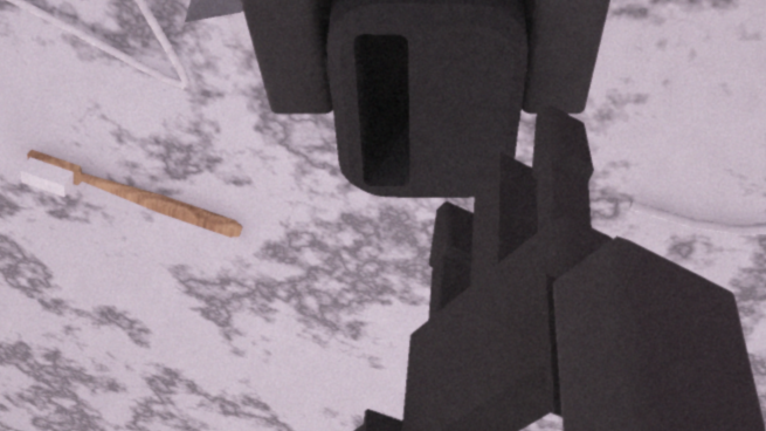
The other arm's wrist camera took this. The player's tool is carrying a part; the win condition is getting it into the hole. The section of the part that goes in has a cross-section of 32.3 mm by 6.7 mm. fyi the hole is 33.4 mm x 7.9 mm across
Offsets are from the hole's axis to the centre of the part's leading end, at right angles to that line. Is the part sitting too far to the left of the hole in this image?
No

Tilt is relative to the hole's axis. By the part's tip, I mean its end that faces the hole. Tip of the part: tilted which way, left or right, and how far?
3° to the right

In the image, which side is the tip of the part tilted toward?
Right

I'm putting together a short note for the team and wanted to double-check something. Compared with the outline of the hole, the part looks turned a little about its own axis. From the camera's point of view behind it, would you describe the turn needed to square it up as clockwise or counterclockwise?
Counterclockwise

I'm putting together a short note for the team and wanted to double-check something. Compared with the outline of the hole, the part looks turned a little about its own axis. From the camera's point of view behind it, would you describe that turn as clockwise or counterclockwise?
Clockwise

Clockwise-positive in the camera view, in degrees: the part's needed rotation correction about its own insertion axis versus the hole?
-32°
